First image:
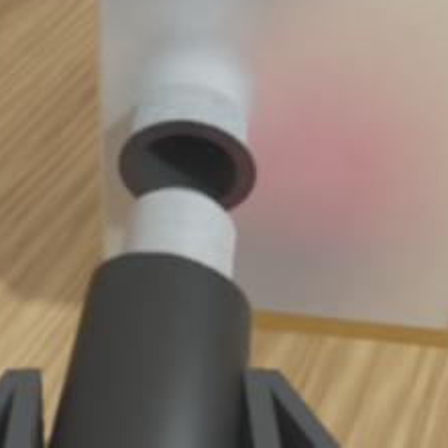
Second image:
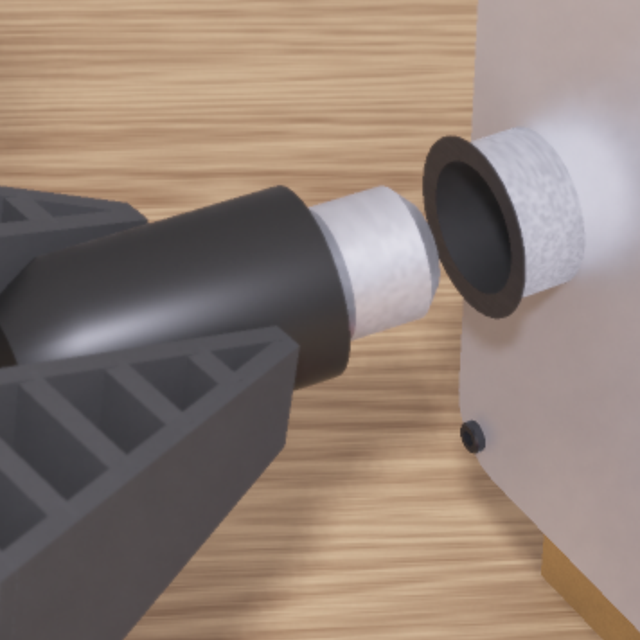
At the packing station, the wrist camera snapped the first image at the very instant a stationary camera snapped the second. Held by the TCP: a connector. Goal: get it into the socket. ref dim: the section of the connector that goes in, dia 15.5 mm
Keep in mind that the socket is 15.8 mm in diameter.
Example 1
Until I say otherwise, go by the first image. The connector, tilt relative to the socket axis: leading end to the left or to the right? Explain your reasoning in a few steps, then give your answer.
Leading end at x=183, y=212
20 mm back along its center line: x=161, y=350
If it were straight, that would be at x=174, y=349
The difference has a component of 12.6 px to the left
At about 7.95 px/mm, that's 12.6 / 7.95 = 1.6 mm
Its back end leans asin(1.6 / 20) = 5° that way, so its leading end points to the right
Answer: right
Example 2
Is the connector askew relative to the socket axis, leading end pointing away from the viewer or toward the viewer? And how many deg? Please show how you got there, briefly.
If it were straight, the connector would be seen about 52° from end-on
It's seen about 54° from end-on
Its back end leans 54 - 52 = 2° away from the viewer, so its leading end points toward the viewer
Answer: toward, 2°
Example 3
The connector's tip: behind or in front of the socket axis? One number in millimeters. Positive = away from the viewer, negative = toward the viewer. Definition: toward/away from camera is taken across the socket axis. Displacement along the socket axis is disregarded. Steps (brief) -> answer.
The first image: leading end at x=183, y=212, socket at x=186, y=170
The second image: leading end at x=417, y=247, socket at x=473, y=227
Let g be the gap along the axis, d the offset away from the first image's camera, and s the offset to the right in the first image
s ≈ 0.0 mm
In the first image it looks 5.7 mm out along the axis: 0.76 g + 0.65 d = 5.7
In the second image it looks 0.0 mm across the axis (down is positive): 0.75 d + 0.67 s = 0.0
Solving: g = 7.5 mm, d = 0.0 mm
Answer: 0.0
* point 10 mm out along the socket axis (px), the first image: x=182, y=226
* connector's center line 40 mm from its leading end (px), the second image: x=87, y=350
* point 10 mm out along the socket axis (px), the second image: x=399, y=253
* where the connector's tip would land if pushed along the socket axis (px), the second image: x=473, y=228
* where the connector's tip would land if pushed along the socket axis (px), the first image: x=186, y=170
